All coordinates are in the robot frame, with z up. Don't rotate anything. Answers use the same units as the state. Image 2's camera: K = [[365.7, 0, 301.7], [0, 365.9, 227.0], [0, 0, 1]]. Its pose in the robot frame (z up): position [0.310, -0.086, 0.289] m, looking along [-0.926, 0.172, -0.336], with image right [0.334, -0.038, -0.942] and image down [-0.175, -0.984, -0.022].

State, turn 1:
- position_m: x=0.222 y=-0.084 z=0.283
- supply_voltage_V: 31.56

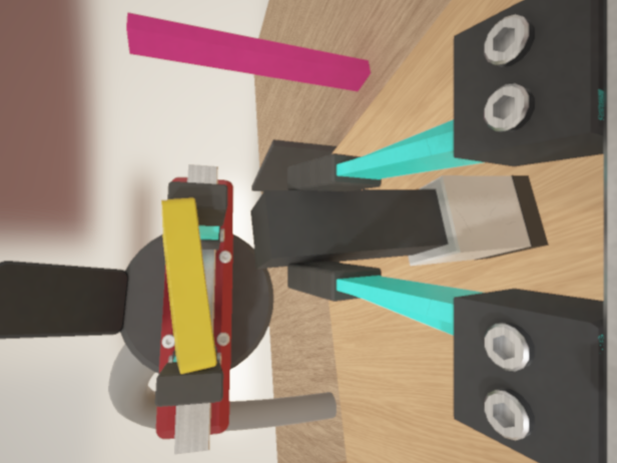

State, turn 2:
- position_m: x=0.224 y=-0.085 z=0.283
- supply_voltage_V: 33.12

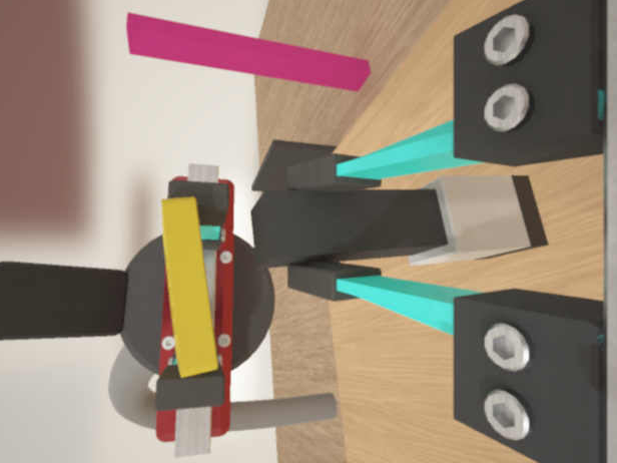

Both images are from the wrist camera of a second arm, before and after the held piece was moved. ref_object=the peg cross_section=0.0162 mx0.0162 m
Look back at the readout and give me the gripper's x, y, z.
x=0.224 y=-0.085 z=0.283
